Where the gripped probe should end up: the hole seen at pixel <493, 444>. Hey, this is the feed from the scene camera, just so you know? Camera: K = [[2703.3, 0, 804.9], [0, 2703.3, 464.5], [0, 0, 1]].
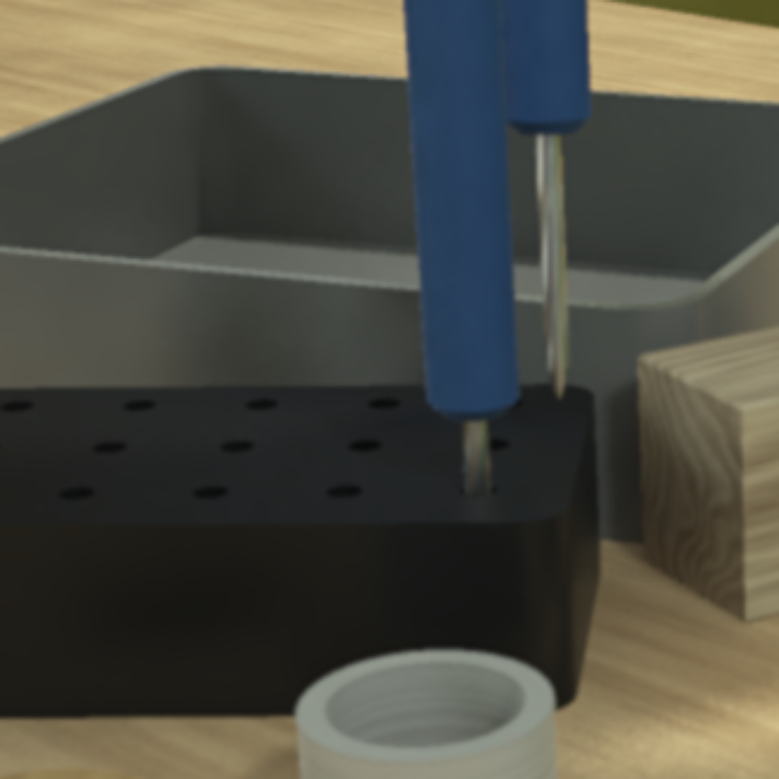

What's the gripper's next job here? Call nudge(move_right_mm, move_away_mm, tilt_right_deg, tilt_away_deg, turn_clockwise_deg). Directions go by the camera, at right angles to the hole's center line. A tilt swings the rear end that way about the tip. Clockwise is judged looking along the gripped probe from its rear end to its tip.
nudge(-9.1, 0.4, 0, -7, 0)
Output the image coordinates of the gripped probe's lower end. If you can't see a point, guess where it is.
(559, 398)
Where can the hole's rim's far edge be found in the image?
(493, 439)
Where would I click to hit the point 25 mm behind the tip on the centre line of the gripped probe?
(551, 211)
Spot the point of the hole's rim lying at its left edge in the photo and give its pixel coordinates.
(476, 445)
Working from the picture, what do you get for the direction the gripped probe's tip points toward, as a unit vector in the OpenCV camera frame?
[0.02, 0.97, 0.23]
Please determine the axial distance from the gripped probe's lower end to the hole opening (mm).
6.3
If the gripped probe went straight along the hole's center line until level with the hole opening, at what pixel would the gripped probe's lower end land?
(560, 442)
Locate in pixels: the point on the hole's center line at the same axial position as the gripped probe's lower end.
(490, 400)
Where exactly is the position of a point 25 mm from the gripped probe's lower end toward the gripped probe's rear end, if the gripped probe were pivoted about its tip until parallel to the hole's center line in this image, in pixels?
(551, 216)
